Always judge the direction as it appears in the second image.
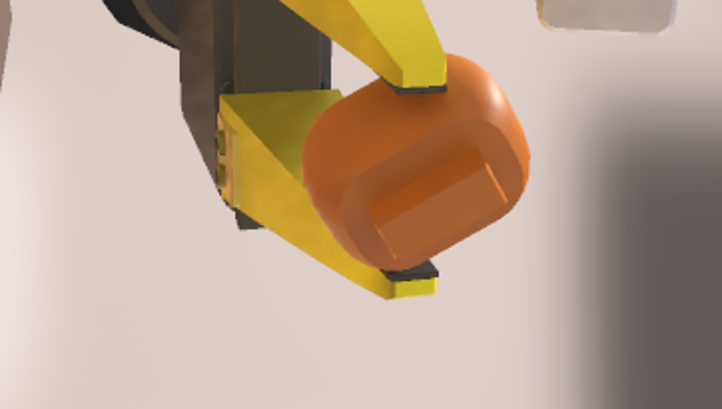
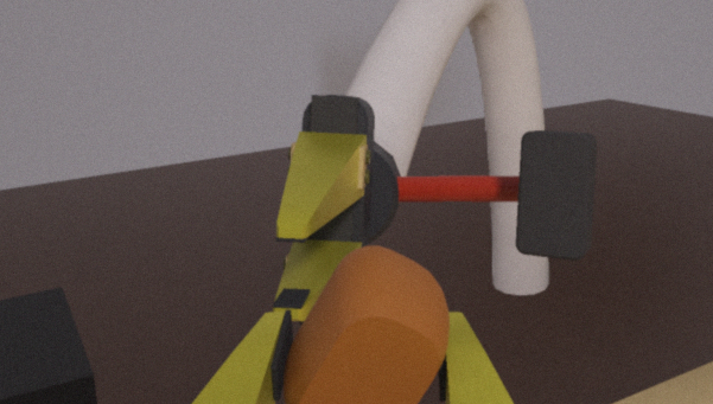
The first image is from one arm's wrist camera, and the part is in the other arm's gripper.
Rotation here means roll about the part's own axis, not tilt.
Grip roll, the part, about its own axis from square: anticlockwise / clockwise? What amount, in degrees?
Clockwise, 30 deg
